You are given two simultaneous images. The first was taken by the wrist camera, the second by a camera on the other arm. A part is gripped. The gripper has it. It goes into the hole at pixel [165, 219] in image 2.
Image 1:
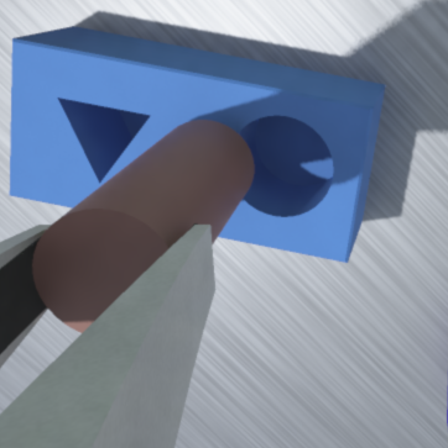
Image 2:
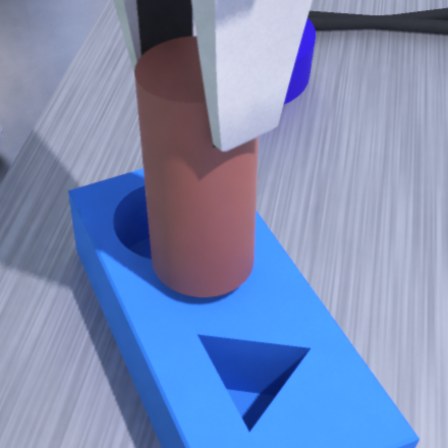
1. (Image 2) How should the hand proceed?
Swing the part's tail end 2.6 degrees right and 3.9 degrees closer to the camera, pivoting on its tip. Move the part 11.3 mm left and 18.9 mm farther from the camera. Then slide it straight in.
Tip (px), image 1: [205, 166]
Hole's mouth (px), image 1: [280, 167]
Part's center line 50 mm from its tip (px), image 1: [137, 240]
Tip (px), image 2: [202, 258]
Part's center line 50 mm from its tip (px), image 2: [198, 120]
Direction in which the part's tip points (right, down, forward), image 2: [0.12, 0.77, 0.62]
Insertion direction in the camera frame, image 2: [0.08, 0.73, 0.68]
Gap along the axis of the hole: 4.4 mm
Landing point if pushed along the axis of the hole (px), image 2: [202, 267]
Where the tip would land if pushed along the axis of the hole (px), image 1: [211, 161]
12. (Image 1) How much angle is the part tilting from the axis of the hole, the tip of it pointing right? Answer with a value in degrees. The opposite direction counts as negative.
-4.7
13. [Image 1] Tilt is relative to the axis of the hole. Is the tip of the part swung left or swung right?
It's swung left.
